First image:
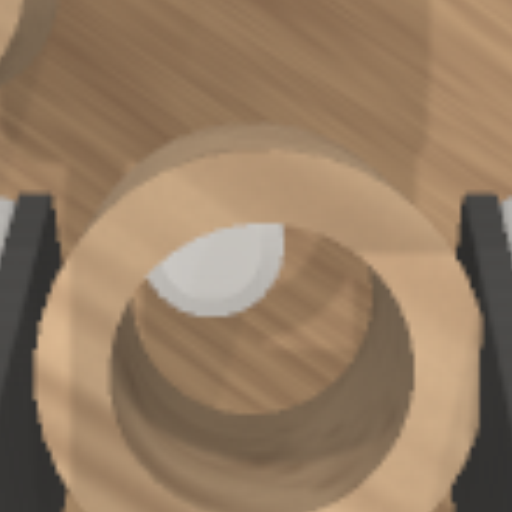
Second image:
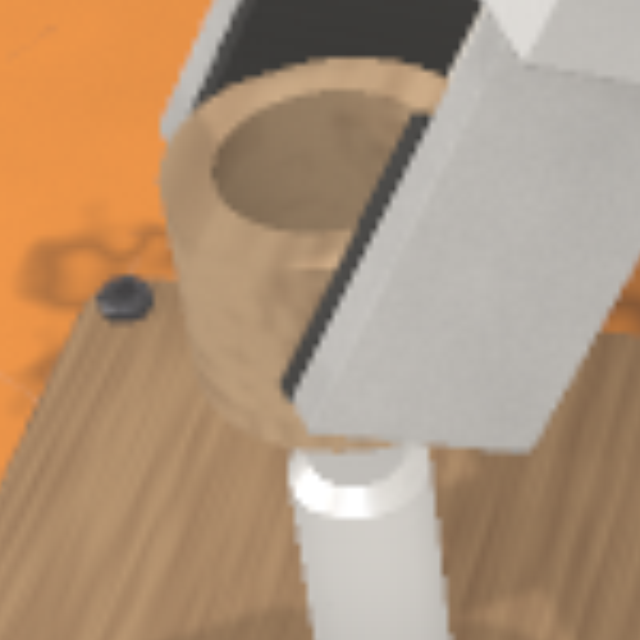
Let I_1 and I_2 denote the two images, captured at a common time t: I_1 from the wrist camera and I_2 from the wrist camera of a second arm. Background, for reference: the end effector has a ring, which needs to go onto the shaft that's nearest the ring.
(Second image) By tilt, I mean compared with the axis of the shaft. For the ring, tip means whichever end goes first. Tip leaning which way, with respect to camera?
Toward the camera.
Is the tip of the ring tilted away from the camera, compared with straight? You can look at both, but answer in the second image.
No
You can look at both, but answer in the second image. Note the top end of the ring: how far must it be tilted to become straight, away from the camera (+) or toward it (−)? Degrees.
-3°
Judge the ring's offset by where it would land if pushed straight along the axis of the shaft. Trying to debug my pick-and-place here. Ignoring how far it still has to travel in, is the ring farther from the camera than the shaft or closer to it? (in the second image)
Farther
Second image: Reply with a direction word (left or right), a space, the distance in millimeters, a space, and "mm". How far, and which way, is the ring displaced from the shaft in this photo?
right 1.0 mm
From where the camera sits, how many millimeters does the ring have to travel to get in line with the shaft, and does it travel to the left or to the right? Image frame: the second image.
1.0 mm, to the left
